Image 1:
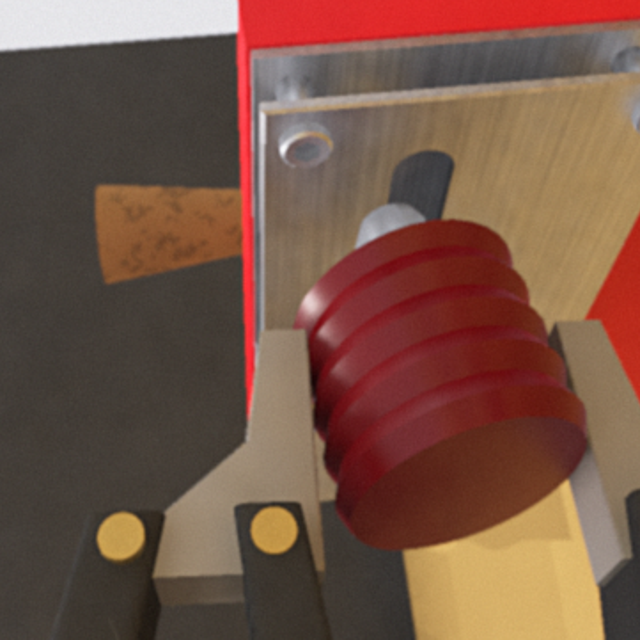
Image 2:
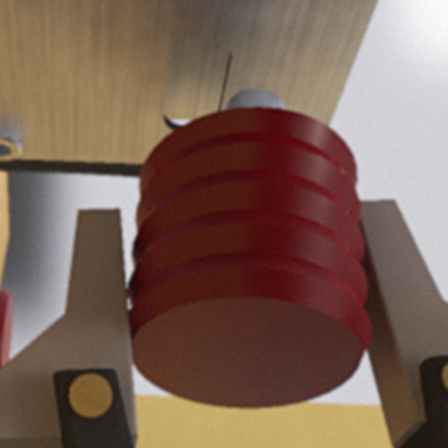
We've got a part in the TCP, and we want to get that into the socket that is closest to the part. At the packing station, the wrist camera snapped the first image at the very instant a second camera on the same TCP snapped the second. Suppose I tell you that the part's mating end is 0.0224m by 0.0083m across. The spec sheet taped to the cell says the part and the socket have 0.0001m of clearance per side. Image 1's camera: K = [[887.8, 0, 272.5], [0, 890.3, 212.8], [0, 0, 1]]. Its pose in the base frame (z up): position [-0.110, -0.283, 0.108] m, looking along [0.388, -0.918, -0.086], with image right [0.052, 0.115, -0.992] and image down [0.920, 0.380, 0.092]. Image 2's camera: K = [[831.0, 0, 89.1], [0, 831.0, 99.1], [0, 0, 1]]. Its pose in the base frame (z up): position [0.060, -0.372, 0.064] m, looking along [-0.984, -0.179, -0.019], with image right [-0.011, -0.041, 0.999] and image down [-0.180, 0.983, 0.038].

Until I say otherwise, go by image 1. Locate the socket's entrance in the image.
[416, 205]
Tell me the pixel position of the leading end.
[379, 252]
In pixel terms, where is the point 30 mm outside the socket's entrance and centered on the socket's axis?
[473, 398]
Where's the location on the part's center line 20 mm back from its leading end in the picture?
[427, 382]
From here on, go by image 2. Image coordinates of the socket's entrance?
[195, 89]
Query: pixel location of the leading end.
[244, 132]
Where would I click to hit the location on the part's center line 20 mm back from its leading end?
[243, 256]
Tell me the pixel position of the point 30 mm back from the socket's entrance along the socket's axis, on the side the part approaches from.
[204, 272]
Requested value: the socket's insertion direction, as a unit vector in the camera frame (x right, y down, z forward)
[0.04, -0.78, 0.62]
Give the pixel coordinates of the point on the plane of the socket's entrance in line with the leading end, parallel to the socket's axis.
[241, 91]
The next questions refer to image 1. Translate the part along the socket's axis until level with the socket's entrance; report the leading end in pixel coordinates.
[369, 209]
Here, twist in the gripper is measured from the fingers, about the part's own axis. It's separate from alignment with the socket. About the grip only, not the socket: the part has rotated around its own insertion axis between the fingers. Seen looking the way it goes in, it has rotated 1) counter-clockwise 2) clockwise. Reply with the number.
2
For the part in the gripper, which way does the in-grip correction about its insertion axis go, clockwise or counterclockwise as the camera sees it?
counterclockwise
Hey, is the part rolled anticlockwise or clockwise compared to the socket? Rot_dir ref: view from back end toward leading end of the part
clockwise
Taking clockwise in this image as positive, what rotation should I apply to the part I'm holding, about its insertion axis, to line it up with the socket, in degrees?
-4.5°
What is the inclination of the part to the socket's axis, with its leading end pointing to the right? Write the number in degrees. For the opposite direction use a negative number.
-4.8
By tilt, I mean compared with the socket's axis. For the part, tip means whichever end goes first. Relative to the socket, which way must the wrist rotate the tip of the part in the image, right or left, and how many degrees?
Right, 4.8 degrees
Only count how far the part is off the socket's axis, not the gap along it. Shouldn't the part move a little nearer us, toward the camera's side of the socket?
No
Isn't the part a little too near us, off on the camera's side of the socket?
Yes
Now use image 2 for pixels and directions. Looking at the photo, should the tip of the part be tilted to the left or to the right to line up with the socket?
To the left.
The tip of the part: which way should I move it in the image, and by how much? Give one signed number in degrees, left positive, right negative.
4.9°
